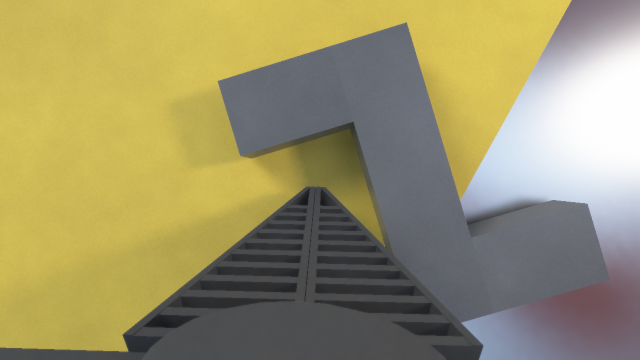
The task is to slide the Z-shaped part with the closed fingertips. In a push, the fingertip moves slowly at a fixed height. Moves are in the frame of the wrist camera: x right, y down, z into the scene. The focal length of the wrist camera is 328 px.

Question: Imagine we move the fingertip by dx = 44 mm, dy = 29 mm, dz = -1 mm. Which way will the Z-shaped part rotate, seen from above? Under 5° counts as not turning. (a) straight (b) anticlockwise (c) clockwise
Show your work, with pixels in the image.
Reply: The push goes from (315, 201) to (430, 278).
In the image, it goes mostly right.
The center of mass is at (406, 179).
The push's line passes below the center of mass.
Pushing right, below the center of mass, turns it counterclockwise.
Answer: b

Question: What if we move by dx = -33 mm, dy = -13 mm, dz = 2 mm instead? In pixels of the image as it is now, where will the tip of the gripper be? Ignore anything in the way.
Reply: (231, 167)
